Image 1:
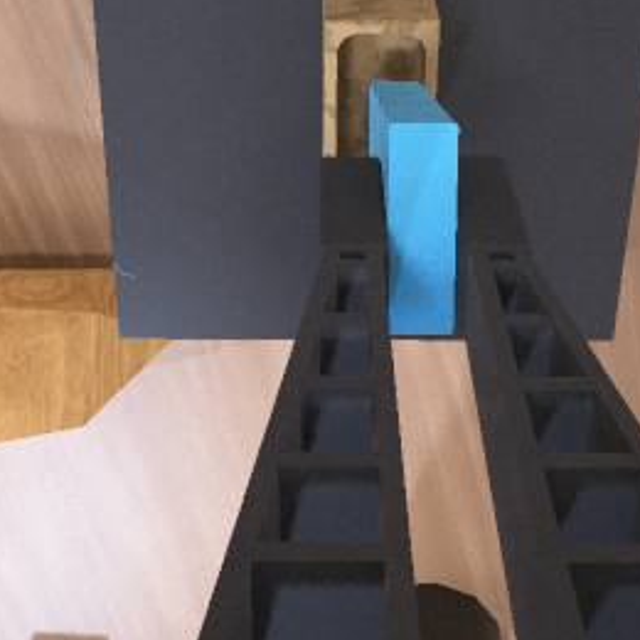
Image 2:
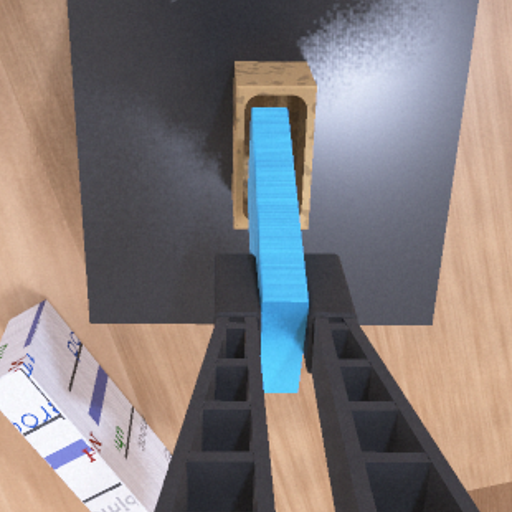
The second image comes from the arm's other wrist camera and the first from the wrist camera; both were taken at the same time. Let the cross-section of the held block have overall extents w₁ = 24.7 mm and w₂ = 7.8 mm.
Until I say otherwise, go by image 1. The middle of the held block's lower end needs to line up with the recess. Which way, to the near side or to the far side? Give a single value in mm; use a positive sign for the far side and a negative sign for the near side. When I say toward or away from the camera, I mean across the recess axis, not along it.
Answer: -3.7

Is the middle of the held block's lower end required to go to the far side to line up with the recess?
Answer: no

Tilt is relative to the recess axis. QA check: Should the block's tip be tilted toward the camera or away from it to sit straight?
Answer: The tip should be tilted 17° toward the camera.

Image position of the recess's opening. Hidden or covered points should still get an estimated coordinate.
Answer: (379, 124)

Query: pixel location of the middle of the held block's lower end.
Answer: (393, 158)

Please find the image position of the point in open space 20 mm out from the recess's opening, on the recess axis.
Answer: (385, 180)

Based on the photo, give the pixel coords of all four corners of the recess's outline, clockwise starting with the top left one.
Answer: (337, 33), (427, 33), (418, 209), (334, 208)

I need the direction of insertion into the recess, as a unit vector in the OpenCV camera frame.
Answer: [0.00, -0.46, 0.89]

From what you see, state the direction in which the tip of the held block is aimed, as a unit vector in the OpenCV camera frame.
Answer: [0.00, -0.17, 0.98]

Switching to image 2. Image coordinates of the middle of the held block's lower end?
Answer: (266, 154)

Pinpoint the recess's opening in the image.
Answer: (273, 161)

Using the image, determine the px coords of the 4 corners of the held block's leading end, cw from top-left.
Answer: (251, 107), (287, 107), (280, 197), (247, 197)

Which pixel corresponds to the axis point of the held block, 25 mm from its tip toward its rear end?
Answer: (272, 229)

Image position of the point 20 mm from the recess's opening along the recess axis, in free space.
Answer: (279, 193)

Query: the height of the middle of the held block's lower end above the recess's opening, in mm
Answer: 5.5 mm

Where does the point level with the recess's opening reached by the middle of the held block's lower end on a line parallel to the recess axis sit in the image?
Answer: (265, 146)

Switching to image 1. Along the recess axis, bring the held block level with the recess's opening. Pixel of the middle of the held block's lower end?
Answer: (391, 143)
